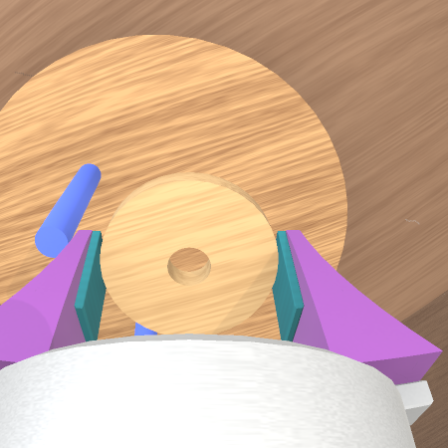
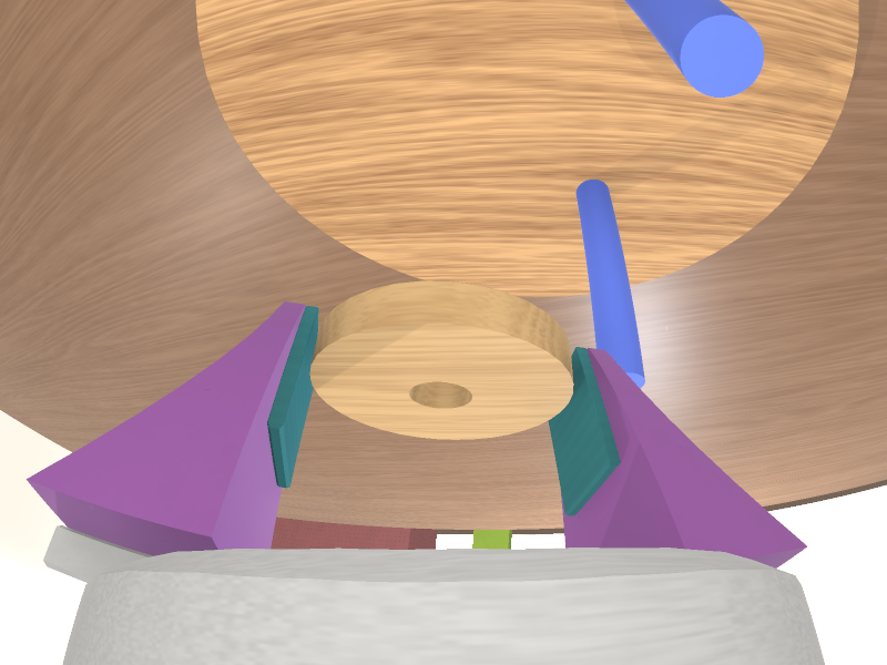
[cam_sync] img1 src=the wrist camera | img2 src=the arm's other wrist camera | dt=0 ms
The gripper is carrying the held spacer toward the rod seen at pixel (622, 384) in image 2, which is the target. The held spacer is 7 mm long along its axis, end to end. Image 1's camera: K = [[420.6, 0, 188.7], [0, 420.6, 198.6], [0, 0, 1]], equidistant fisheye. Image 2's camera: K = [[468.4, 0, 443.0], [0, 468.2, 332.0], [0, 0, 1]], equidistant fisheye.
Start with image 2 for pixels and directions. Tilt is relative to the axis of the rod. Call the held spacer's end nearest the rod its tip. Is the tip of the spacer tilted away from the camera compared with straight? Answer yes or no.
no

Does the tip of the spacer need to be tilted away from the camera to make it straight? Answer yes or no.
yes

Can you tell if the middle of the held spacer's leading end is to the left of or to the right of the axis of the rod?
left

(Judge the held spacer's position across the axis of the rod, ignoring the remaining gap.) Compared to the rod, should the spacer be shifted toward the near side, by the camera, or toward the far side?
Toward the far side, 16.5 mm.

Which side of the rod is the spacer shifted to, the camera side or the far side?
The camera side, 16.5 mm.

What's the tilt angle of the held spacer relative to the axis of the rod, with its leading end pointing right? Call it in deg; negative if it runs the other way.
-1.9

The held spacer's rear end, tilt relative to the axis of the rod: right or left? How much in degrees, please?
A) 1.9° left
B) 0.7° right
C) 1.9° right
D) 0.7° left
C
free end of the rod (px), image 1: (51,242)
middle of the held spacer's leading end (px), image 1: (189,253)
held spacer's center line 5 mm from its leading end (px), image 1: (189,262)
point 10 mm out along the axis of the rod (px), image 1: (41,259)
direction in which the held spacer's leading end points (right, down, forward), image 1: [0.00, -0.34, 0.94]
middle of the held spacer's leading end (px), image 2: (443,358)
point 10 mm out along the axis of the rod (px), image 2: (626,427)
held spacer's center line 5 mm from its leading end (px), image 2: (441,383)
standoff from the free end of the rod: 2.9 mm
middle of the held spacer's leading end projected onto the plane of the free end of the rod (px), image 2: (444,345)
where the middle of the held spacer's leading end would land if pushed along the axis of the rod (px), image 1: (188,248)
